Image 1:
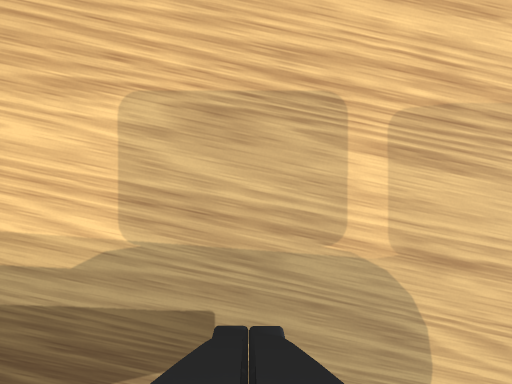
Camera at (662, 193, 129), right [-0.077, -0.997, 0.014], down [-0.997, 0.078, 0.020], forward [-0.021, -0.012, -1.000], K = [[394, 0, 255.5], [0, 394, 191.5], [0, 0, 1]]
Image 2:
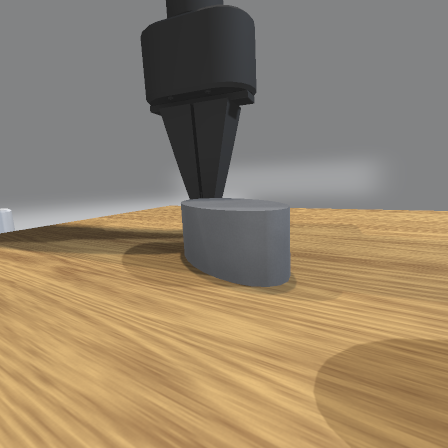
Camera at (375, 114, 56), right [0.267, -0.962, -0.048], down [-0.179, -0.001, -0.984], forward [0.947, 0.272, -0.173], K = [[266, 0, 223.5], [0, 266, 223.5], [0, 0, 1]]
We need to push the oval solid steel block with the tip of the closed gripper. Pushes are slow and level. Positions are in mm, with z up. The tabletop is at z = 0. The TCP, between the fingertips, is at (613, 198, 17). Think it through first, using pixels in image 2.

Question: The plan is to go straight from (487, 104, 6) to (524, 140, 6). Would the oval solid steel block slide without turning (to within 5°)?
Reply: Center of mass: (227, 231)
Path: (322, 292) to (252, 260)
The line of the push goes through the center of mass.
That leaves almost no lever to turn it.
Answer: Yes
